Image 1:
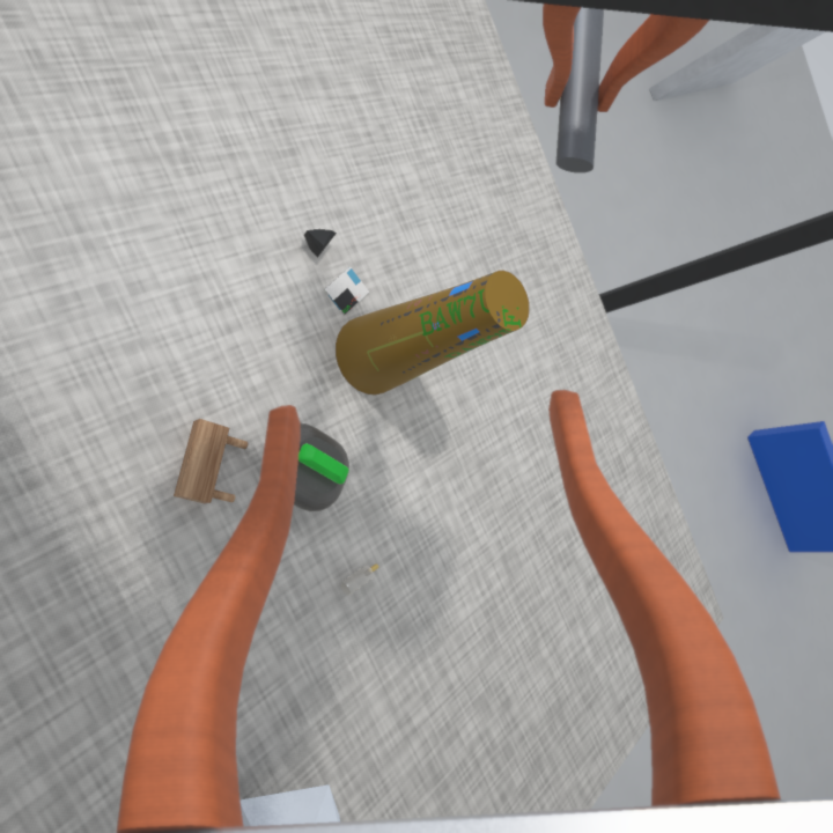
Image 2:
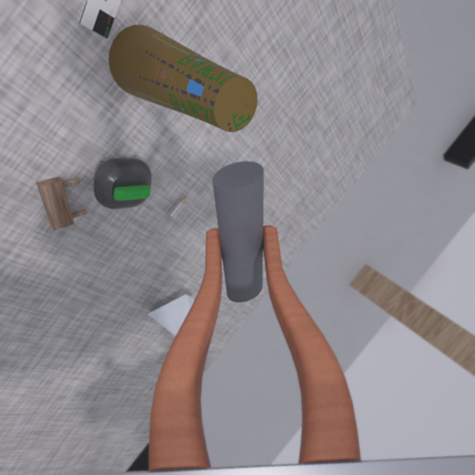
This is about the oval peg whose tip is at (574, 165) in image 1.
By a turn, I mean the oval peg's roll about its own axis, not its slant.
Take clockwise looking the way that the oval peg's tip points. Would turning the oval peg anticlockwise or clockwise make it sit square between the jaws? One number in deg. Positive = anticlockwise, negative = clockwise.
-26
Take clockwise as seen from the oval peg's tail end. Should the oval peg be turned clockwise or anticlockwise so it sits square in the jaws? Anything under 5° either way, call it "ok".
Clockwise
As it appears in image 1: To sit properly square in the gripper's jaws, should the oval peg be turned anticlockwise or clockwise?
Anticlockwise
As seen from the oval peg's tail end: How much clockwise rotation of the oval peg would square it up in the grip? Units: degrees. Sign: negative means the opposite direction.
26
